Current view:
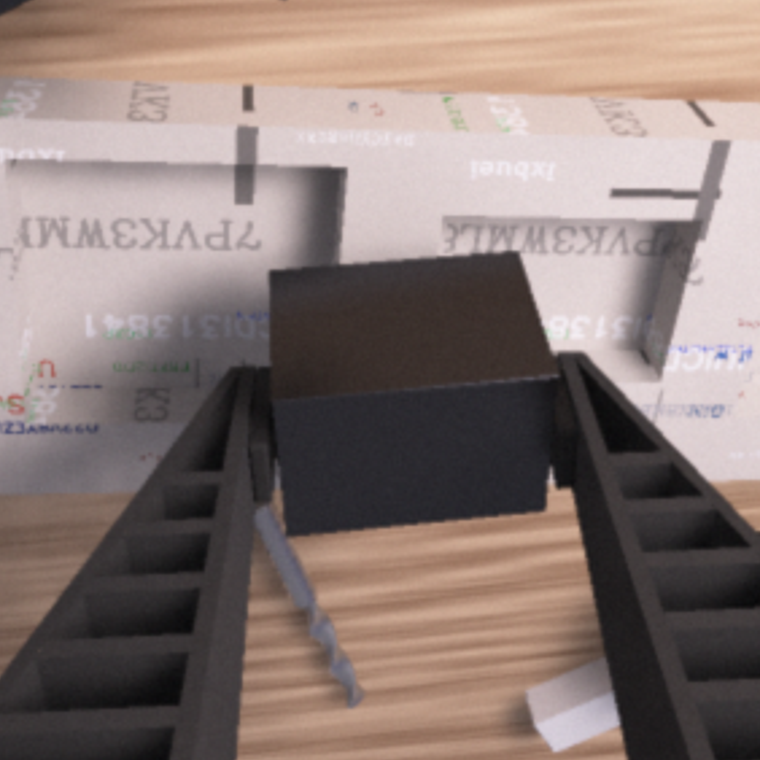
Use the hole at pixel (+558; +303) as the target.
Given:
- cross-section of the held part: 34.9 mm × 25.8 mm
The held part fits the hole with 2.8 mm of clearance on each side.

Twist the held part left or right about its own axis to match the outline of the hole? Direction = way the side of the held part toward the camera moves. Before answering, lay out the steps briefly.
Across its leading end, its midline runs from (275, 338) to (514, 317)
Matched to the hole, that would run from (275, 327) to (512, 328)
So it's rolled about 7° left
So: Right
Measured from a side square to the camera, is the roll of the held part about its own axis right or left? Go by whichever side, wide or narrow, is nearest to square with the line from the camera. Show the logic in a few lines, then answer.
Across its leading end, its midline runs from (275, 338) to (514, 317)
Square to the camera, that would run from (277, 347) to (514, 308)
So it's rolled about 6° right
So: Right
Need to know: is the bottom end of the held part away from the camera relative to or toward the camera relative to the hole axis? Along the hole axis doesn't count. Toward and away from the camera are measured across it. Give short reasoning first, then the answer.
Leading end at (396, 327), hole at (558, 303)
Gap along the axis ≈ 8.1 mm
Pushed straight in, it lands at (389, 295)
Its miss has a component of 59.0 px toward the camera
Scale that way ≈ 5.22 px/mm
Offset = 59.0 / 5.22 = 11.3 mm
So: Toward
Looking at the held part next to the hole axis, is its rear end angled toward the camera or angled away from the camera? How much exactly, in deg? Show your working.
Leading end at (396, 327)
20 mm back along its center line: (412, 433)
If it were straight, that would be at (415, 421)
The difference has a component of 11.1 px away from the camera
At about 5.87 px/mm, that's 11.1 / 5.87 = 1.9 mm
Its rear end leans asin(1.9 / 20) = 5° that way, so its leading end points toward the camera
So: 5 deg away
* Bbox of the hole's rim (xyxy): [420, 215, 703, 383]
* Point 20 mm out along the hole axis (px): (595, 387)
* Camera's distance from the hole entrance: 17.2 cm
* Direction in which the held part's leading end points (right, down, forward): [-0.10, -0.55, 0.83]
